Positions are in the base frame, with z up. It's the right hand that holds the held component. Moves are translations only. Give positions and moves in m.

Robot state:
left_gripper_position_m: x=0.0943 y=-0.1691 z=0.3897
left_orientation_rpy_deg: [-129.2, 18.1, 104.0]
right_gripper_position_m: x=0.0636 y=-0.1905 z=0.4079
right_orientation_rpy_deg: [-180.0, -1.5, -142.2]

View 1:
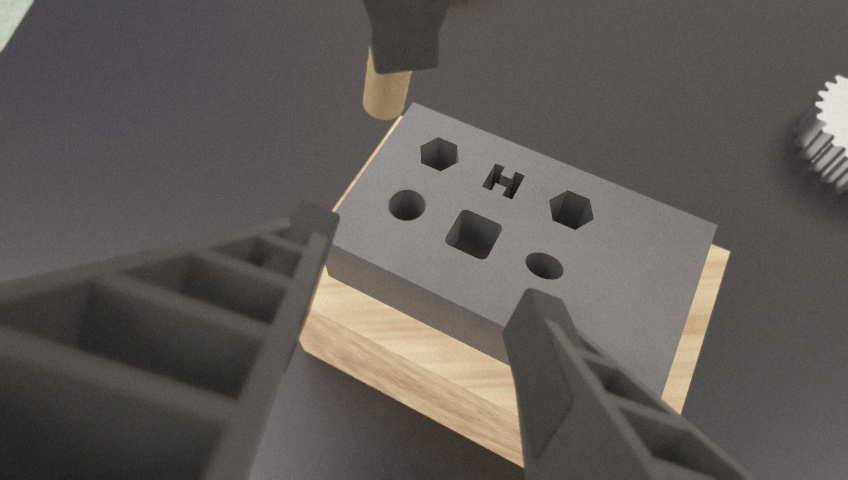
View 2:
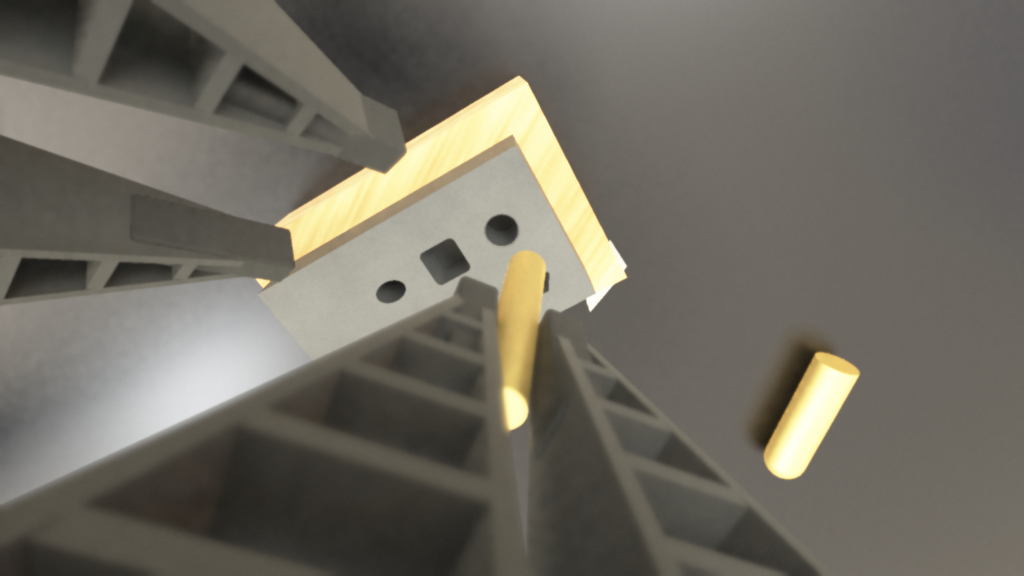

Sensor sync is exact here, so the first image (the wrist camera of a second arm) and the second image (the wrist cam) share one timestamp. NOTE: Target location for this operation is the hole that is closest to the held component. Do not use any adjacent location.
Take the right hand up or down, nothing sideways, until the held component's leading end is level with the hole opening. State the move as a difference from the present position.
x=0.0000 y=0.0000 z=-0.0315

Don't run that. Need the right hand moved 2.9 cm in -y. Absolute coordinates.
x=0.0636 y=-0.2195 z=0.4079
